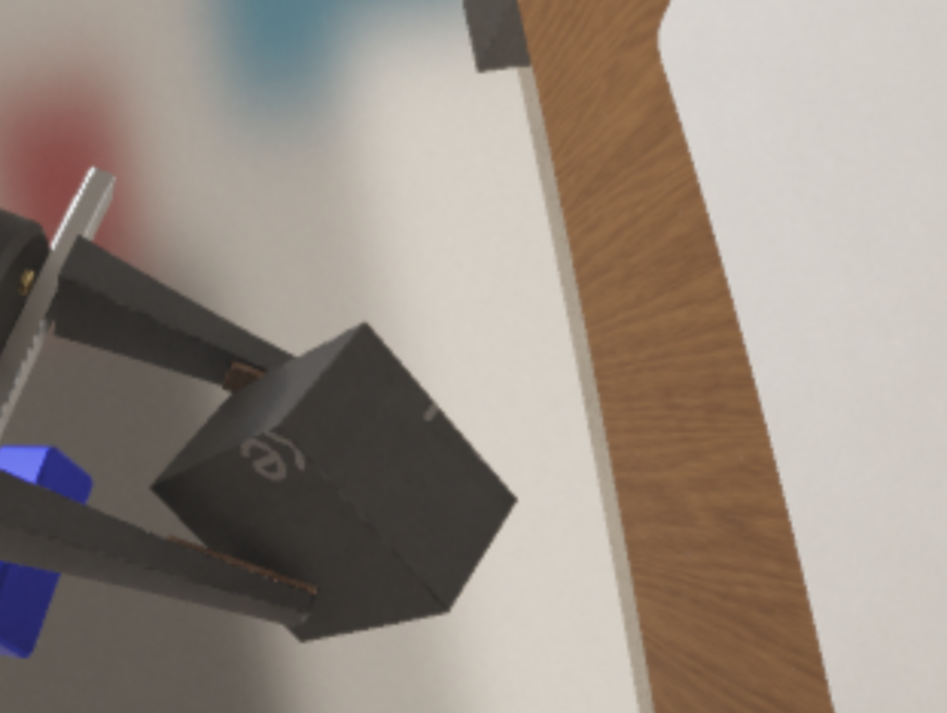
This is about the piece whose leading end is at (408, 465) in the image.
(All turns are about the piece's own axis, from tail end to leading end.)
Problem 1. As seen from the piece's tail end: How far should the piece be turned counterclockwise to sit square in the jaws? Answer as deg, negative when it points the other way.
-19
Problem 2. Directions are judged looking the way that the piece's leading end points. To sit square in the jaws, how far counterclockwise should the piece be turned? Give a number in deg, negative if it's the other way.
-19
